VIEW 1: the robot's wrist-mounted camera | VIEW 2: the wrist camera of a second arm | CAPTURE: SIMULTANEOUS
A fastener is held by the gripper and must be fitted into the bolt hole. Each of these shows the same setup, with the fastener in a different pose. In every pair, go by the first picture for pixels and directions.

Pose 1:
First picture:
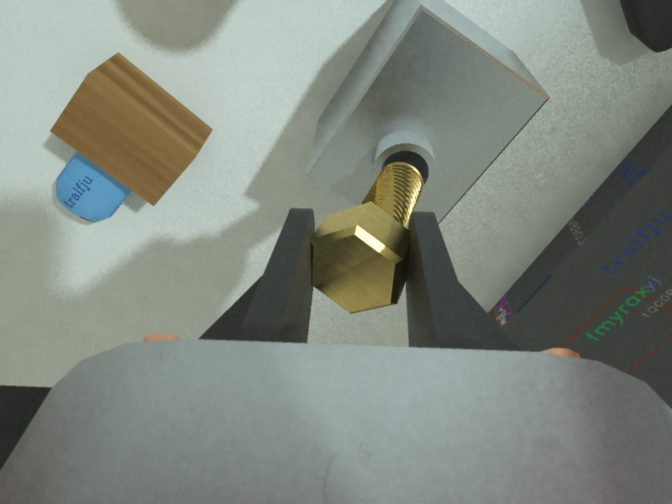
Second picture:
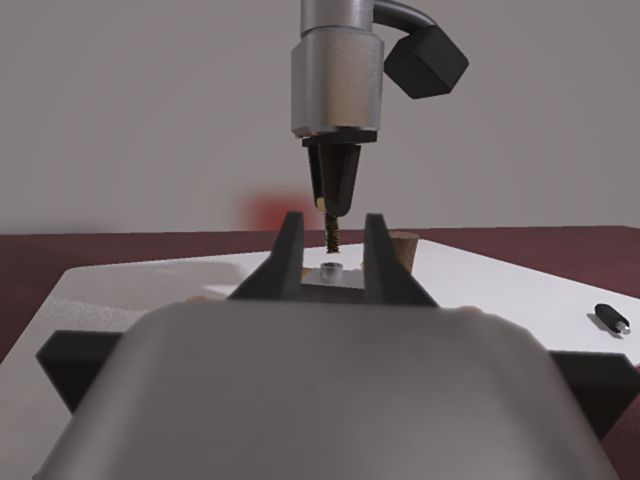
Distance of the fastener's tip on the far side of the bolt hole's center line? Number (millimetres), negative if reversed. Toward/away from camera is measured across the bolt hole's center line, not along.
-1.5
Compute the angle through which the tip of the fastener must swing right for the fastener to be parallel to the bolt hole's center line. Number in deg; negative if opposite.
-14.9
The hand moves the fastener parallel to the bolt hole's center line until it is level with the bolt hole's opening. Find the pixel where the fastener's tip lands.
(399, 167)
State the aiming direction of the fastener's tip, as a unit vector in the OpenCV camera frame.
[0.31, -0.52, 0.80]

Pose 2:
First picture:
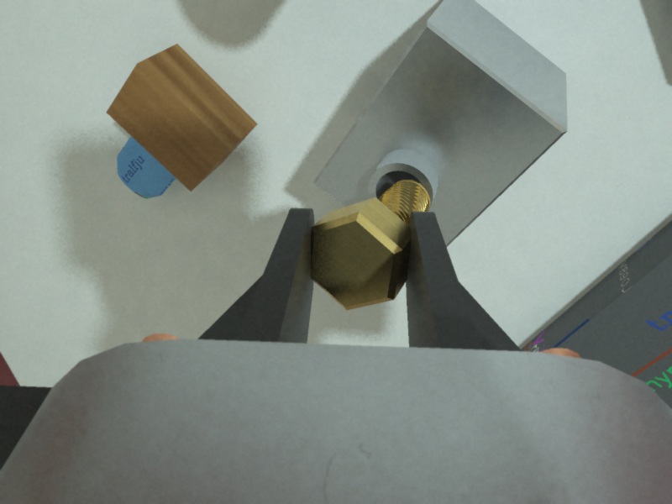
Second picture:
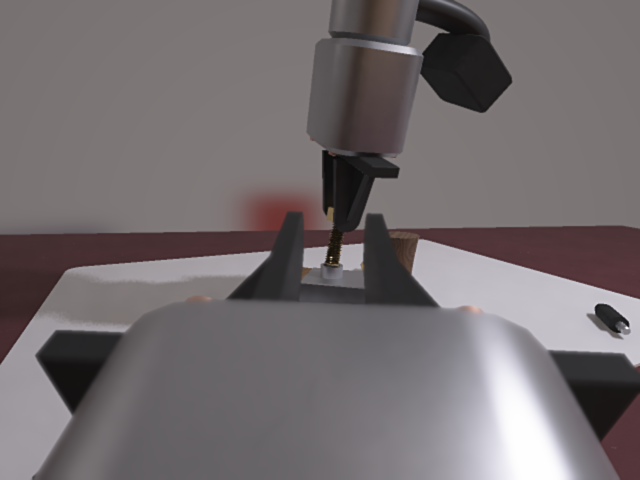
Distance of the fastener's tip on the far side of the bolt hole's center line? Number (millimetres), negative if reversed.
0.2
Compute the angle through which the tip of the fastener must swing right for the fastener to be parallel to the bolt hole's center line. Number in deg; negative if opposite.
-7.1
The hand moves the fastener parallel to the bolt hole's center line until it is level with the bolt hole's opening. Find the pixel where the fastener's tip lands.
(409, 198)
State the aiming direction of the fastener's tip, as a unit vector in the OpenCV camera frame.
[0.37, -0.36, 0.85]

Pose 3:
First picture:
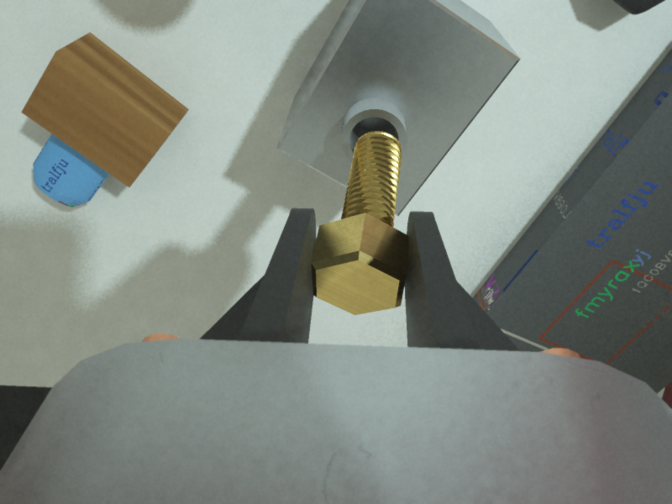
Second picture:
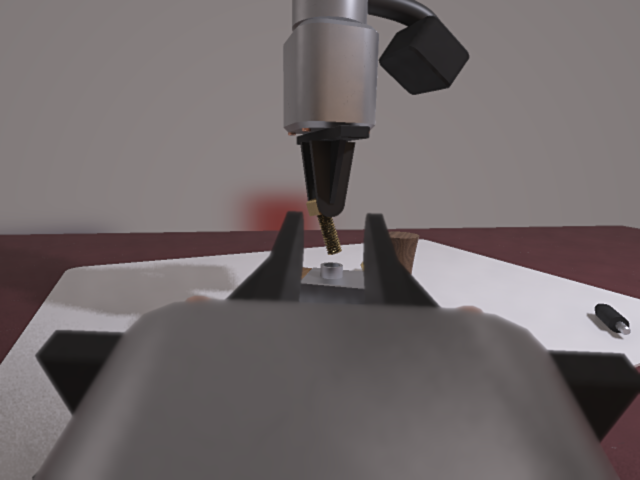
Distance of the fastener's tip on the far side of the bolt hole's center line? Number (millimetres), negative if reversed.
-1.7
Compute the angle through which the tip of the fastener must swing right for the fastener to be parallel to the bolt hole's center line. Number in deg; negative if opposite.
-6.6
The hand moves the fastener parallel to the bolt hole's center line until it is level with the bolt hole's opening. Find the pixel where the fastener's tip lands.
(378, 133)
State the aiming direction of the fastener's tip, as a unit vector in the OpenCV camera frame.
[0.15, -0.76, 0.63]
